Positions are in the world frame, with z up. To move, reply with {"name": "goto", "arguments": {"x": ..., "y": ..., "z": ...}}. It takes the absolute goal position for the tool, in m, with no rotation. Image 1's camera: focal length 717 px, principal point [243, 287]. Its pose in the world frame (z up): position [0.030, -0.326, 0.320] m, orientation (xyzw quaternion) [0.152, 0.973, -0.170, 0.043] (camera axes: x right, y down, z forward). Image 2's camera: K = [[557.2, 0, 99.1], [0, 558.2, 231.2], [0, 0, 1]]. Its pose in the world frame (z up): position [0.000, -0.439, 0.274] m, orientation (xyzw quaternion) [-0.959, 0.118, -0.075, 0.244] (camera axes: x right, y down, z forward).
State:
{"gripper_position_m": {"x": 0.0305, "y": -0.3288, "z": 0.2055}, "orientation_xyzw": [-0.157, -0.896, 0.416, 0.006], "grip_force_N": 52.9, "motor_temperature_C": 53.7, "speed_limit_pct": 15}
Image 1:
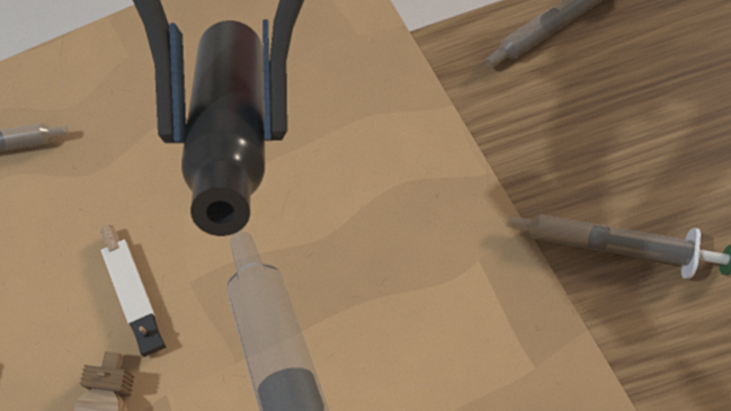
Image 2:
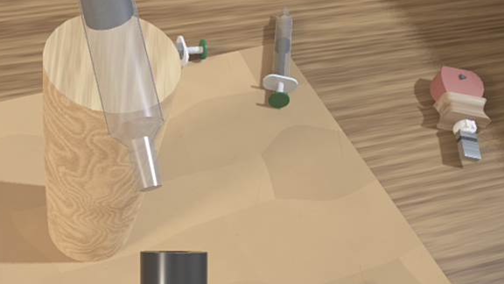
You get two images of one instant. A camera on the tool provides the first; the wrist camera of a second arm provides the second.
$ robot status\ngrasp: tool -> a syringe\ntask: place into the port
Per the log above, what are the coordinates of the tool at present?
{"x": 0.0305, "y": -0.3288, "z": 0.2055}
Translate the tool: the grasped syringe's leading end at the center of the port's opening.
{"name": "goto", "arguments": {"x": 0.0331, "y": -0.3397, "z": 0.1983}}
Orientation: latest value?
[-0.157, -0.896, 0.416, 0.006]
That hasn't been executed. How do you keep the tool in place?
{"name": "goto", "arguments": {"x": 0.0305, "y": -0.3288, "z": 0.2055}}
